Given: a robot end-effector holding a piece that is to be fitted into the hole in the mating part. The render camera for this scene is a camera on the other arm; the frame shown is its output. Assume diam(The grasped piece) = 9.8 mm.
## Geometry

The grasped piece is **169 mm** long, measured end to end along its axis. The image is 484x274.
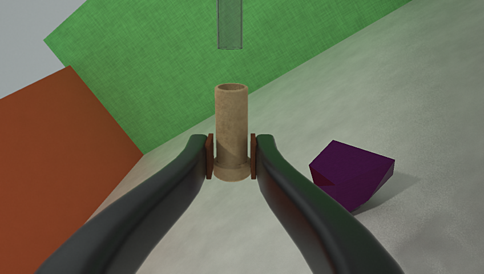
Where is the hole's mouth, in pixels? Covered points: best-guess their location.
(231, 86)

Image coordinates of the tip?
(229, 48)

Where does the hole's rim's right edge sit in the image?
(244, 86)

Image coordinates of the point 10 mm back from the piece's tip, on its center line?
(229, 20)

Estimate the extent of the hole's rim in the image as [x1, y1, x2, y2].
[217, 83, 244, 90]

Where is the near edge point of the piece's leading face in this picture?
(229, 49)

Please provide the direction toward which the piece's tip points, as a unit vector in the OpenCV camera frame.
[0.00, 0.94, 0.33]

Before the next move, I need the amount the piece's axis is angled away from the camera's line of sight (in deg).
84

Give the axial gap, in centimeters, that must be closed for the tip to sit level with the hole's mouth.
1.48 cm

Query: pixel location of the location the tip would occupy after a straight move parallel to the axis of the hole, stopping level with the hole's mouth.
(230, 86)

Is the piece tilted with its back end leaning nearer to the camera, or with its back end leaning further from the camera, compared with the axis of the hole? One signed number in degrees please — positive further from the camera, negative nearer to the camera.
2
